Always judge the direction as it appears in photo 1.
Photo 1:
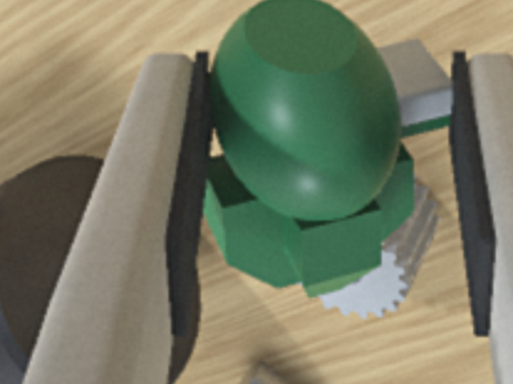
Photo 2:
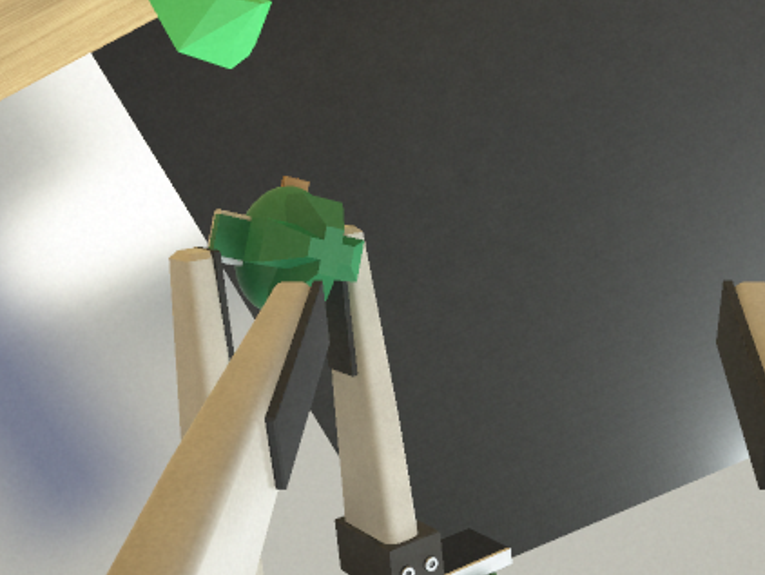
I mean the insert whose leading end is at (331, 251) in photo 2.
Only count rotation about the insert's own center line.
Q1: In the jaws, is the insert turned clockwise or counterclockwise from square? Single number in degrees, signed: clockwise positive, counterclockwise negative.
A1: -21
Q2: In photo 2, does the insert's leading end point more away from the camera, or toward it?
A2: Toward
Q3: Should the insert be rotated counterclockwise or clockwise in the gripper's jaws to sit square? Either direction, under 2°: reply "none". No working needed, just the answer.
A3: Clockwise
